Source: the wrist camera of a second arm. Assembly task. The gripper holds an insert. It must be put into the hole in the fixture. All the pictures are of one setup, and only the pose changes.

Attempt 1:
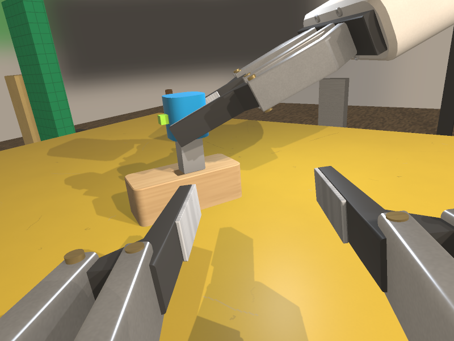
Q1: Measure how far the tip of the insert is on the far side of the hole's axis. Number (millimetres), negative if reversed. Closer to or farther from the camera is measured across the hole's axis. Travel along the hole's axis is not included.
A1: -0.8

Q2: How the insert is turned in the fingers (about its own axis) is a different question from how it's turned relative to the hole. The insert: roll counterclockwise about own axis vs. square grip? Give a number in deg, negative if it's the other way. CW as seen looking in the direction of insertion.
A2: 24

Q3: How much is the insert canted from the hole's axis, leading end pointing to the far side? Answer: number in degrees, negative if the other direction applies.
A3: 0

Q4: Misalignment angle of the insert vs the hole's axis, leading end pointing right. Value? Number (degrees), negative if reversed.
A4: 0

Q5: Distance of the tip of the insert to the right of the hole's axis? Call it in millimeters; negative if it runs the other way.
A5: 3.5

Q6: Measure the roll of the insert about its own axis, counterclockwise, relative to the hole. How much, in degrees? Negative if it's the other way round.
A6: 0

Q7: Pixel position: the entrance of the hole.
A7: (186, 169)

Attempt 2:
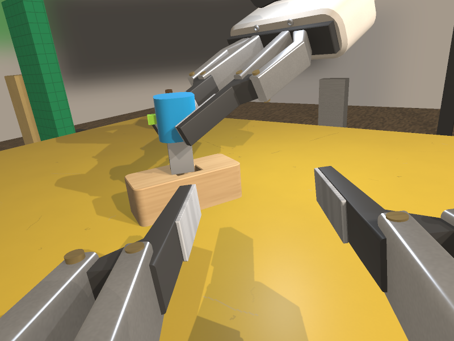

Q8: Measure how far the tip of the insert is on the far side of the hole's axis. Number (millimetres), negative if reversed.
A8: -1.0

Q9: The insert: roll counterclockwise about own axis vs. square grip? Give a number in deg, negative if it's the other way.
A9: -25

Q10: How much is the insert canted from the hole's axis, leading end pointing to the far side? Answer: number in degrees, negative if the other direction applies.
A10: 2

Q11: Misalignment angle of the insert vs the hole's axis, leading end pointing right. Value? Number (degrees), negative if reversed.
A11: -1

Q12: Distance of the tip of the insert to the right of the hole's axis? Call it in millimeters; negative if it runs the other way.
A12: -3.1

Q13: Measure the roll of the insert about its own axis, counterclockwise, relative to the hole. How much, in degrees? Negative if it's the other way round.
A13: -15

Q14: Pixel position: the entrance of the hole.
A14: (186, 169)

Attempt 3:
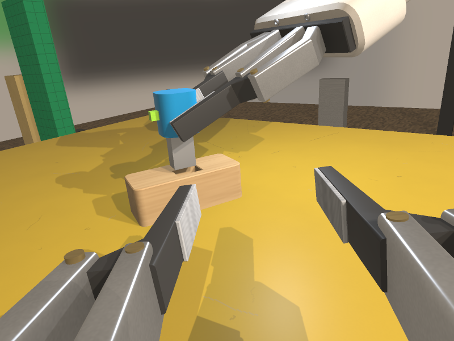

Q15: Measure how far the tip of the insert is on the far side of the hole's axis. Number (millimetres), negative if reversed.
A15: 2.6

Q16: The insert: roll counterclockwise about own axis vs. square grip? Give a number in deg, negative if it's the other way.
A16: 0

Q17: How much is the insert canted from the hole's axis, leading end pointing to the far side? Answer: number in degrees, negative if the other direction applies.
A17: 1

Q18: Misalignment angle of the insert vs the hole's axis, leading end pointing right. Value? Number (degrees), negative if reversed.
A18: -1

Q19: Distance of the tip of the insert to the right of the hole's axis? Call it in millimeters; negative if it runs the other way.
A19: -2.3

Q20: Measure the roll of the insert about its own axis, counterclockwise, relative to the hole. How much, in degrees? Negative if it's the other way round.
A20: -1

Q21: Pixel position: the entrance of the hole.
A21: (186, 169)

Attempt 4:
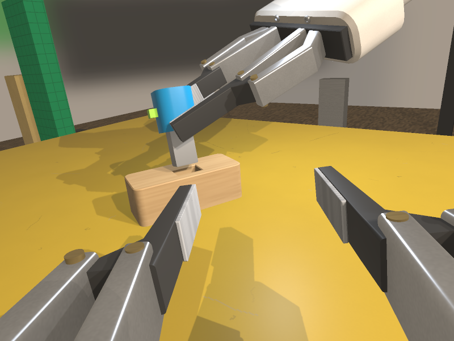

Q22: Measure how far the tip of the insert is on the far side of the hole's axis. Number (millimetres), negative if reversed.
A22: 1.6

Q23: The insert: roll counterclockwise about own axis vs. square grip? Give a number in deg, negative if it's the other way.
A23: 0

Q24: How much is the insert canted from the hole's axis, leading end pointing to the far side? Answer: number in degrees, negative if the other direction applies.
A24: -12

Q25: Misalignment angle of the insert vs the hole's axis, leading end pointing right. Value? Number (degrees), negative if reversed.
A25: 4

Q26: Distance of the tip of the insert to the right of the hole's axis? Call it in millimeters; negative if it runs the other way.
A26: -0.6

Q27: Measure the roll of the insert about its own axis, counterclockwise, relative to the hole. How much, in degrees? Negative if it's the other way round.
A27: -1

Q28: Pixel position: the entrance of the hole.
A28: (186, 169)

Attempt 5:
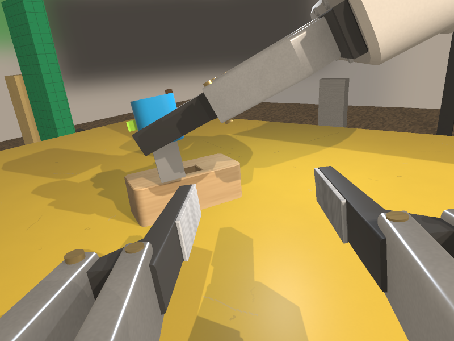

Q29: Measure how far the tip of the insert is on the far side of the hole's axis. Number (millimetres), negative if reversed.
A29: -17.6

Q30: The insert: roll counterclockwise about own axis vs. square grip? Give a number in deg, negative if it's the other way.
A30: 25

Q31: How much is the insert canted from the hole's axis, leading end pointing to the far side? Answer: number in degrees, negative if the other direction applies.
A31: -6

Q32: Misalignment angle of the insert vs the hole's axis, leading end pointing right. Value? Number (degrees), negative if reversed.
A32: 7

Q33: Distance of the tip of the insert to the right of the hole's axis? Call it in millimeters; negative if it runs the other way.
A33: -9.7

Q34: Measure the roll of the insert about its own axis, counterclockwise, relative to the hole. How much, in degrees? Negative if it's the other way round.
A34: -11

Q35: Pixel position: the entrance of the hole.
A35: (186, 169)

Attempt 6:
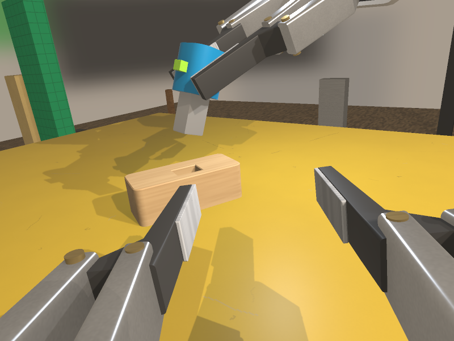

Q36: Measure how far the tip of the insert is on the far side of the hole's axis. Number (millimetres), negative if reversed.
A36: -13.2

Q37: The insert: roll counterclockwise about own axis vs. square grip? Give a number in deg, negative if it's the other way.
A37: 18

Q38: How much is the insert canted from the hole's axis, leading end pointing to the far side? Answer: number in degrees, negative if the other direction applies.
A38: -8

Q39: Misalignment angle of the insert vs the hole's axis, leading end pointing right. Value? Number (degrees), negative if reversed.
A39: -17

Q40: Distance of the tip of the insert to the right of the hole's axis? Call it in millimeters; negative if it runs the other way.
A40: 3.4

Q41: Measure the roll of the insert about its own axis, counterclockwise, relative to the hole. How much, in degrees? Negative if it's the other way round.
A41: 20

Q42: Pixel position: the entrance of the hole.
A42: (186, 169)

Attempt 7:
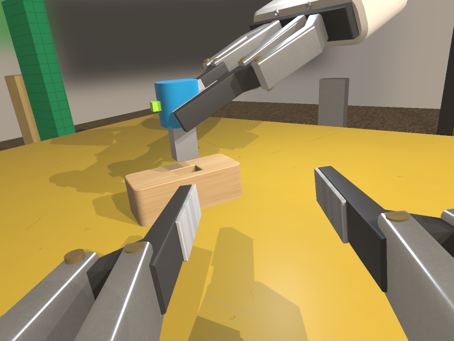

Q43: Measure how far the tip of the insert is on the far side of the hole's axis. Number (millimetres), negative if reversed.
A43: 0.0

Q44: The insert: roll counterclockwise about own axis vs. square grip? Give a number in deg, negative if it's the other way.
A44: 0

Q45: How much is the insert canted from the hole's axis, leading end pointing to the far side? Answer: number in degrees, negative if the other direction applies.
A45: 0

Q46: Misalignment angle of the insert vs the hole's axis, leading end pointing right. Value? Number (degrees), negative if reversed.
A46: 0

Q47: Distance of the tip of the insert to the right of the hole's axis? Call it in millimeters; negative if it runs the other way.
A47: 0.0

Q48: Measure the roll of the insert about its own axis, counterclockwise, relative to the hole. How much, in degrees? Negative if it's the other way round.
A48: 0

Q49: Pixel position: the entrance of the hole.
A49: (186, 169)
